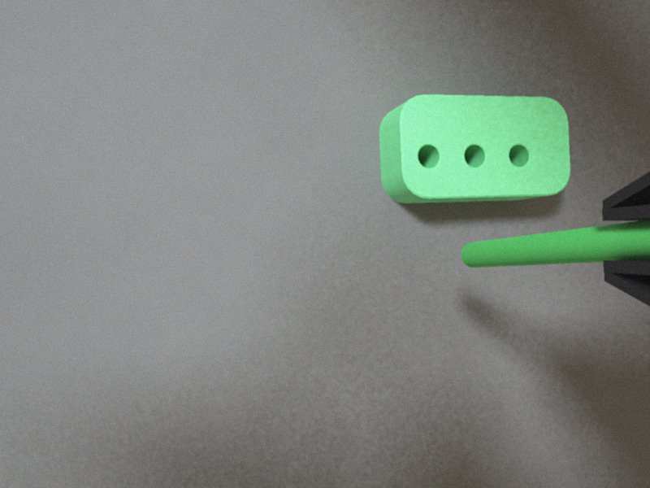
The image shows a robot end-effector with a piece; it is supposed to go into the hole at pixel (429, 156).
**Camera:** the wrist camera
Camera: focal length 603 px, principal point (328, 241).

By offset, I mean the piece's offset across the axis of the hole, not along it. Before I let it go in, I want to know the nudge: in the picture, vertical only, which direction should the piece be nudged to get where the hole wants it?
Up
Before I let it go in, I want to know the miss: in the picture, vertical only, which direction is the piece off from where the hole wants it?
Down
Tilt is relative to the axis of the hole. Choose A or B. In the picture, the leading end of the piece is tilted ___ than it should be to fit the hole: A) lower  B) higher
A
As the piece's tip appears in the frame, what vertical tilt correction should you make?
Tip tilted up
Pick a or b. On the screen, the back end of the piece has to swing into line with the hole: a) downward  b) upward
a
